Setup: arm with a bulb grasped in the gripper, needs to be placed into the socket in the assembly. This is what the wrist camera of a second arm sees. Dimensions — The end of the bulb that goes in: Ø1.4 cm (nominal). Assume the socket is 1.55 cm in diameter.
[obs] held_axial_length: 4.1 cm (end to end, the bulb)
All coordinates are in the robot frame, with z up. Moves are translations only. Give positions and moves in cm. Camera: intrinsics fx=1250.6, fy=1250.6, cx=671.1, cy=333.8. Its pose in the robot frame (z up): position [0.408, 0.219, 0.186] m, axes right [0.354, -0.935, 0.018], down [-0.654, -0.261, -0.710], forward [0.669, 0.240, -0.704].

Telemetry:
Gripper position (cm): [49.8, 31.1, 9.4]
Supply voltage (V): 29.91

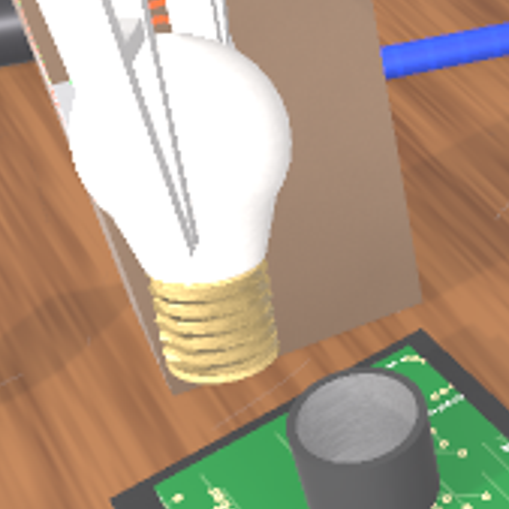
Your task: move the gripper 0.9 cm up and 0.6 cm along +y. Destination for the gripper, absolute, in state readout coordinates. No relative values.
[49.8, 31.7, 10.3]
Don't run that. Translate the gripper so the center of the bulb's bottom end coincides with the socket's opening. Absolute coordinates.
[50.2, 29.6, 8.5]
